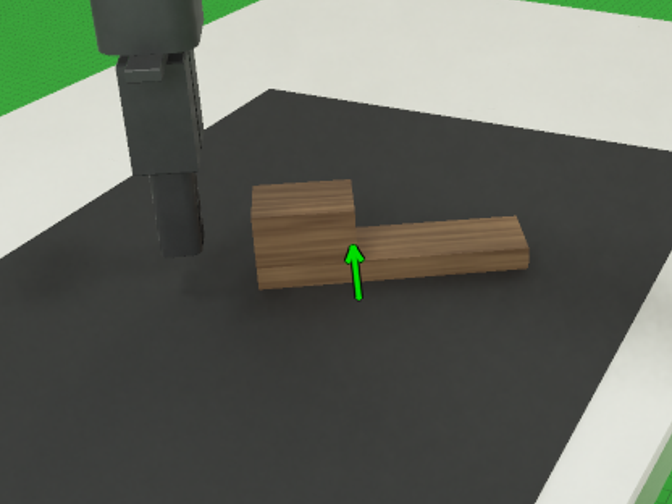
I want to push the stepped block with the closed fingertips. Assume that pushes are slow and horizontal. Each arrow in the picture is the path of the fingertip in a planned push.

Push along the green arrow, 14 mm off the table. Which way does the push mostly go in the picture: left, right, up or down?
up

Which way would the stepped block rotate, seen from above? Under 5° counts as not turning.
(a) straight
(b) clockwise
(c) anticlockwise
a
